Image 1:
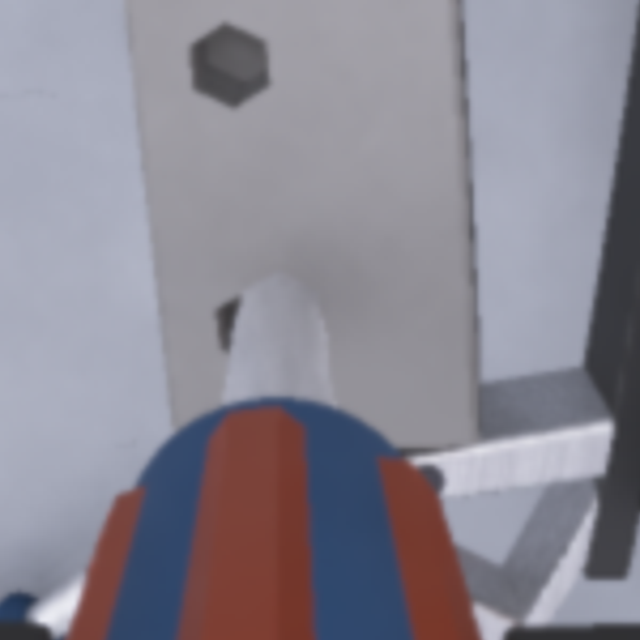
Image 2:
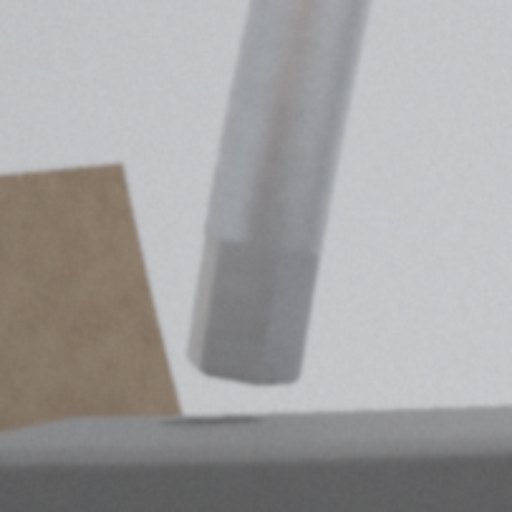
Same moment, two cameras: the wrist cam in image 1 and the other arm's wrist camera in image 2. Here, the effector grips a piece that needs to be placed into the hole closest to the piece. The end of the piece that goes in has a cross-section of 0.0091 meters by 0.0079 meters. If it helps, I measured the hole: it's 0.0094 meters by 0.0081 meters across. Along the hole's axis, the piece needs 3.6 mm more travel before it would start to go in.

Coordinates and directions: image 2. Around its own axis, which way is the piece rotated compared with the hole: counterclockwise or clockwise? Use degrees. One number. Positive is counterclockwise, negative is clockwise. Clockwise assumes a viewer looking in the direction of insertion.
-4.5
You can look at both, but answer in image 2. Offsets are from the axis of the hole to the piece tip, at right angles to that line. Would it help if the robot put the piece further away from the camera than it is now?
Yes
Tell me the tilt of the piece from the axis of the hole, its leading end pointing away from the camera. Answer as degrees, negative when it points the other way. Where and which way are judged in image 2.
8.7
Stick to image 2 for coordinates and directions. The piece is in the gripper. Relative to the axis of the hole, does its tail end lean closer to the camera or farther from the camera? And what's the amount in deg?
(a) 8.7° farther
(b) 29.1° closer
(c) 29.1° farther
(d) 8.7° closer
d
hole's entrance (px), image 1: (254, 328)
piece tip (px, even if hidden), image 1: (279, 312)
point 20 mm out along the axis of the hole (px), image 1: (230, 407)
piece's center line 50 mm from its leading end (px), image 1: (278, 427)
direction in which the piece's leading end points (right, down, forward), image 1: [0.01, -0.15, 0.99]
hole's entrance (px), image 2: (209, 421)
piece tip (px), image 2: (241, 375)
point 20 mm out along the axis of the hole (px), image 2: (205, 168)
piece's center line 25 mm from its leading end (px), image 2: (300, 46)
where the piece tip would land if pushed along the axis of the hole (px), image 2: (243, 423)
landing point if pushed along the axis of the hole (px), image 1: (283, 299)
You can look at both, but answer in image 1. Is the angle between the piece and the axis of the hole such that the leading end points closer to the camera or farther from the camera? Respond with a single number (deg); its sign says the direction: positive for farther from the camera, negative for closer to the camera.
13.2
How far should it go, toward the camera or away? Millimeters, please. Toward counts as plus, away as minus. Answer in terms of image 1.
-4 mm
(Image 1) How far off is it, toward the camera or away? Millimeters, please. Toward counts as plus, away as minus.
+4 mm
